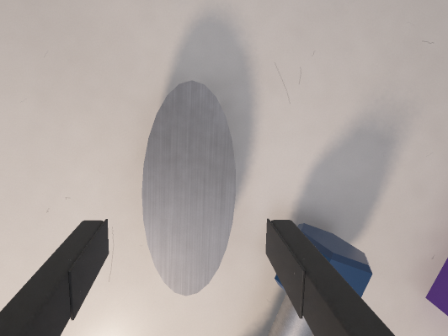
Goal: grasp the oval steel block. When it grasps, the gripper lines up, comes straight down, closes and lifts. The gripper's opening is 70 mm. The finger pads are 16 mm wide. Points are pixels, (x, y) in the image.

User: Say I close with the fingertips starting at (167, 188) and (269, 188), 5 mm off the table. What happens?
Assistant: A finger hits the oval steel block on the way in.
